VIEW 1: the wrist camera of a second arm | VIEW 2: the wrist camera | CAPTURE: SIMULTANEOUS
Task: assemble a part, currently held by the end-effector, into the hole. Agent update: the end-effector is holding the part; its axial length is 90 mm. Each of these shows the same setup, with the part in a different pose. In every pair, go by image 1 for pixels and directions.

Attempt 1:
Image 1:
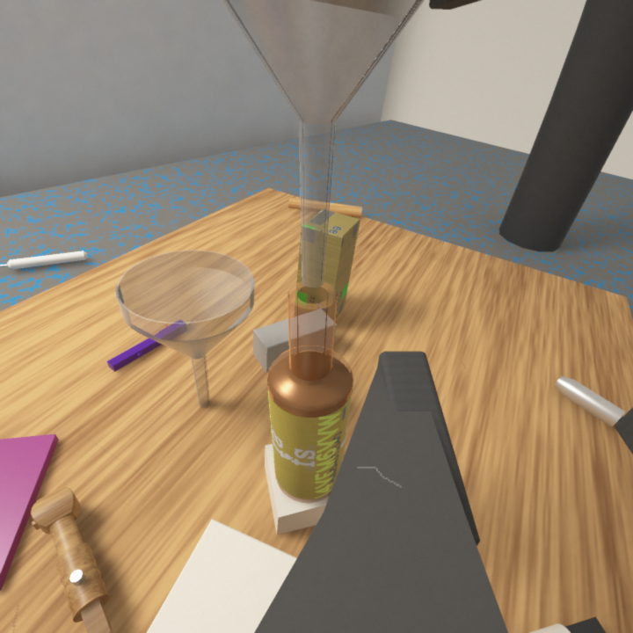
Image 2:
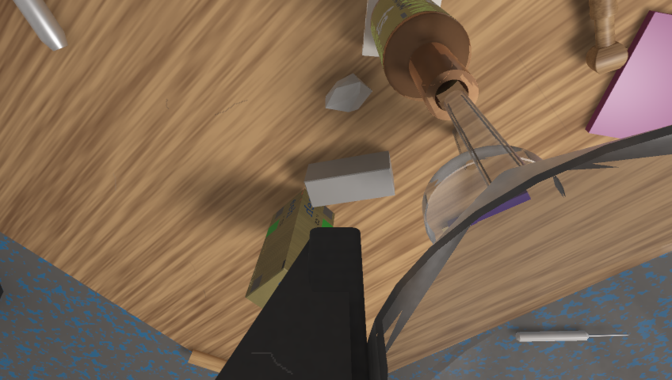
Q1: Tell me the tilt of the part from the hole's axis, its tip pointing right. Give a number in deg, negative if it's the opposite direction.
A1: 0
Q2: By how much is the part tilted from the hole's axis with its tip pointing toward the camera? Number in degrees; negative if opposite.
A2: 0
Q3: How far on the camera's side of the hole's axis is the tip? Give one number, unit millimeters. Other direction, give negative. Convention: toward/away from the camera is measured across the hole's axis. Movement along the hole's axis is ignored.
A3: 0
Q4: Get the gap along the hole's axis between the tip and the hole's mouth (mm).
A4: 5 mm

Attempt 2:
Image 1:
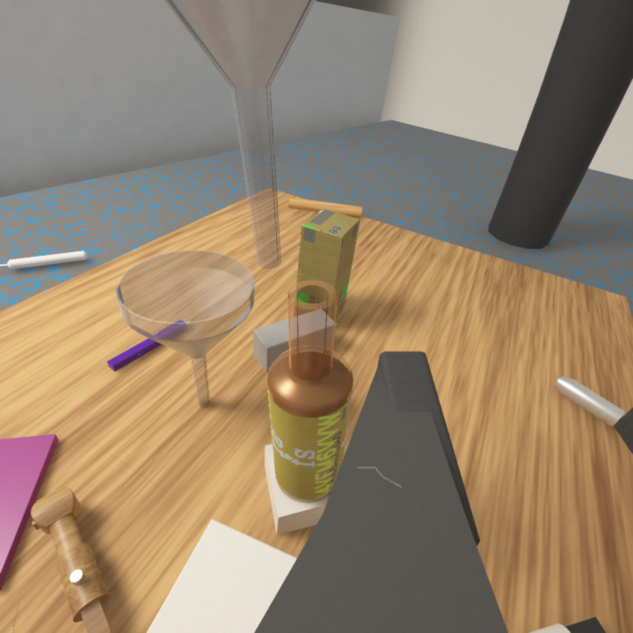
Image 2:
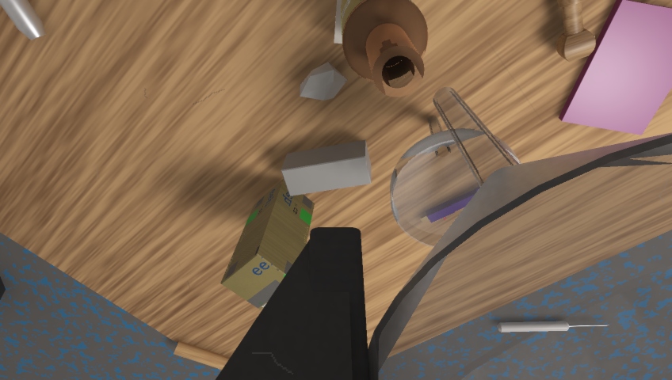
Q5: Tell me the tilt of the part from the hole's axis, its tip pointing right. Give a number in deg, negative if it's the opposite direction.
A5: 2
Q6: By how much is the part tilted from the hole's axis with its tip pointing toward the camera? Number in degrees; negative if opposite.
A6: 0
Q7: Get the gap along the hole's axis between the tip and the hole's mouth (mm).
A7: 11 mm

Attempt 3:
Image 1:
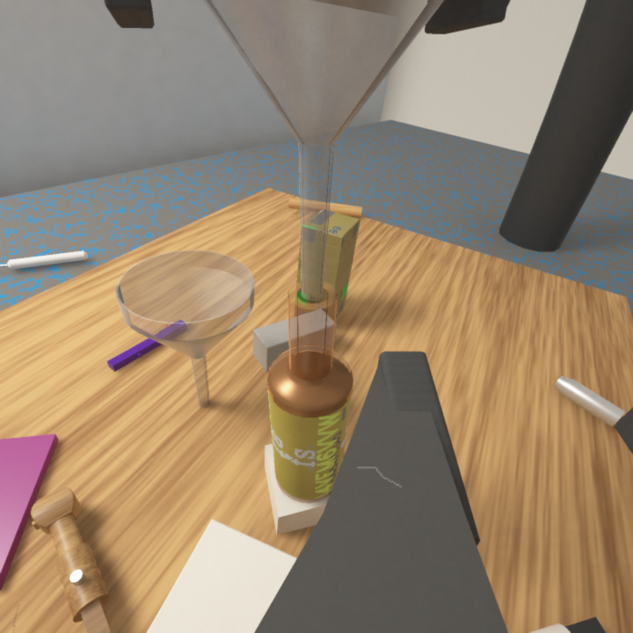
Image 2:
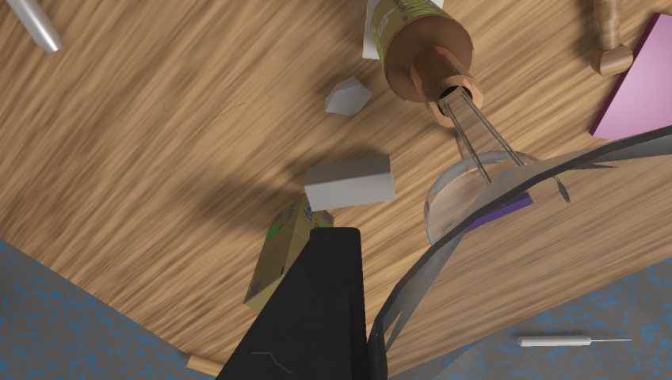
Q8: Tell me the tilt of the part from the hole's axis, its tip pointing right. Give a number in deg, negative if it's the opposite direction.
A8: 0
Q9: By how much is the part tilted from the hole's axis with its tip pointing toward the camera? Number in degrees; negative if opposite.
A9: 0
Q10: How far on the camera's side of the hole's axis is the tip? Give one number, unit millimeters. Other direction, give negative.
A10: 0
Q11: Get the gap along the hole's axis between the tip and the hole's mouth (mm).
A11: 0 mm
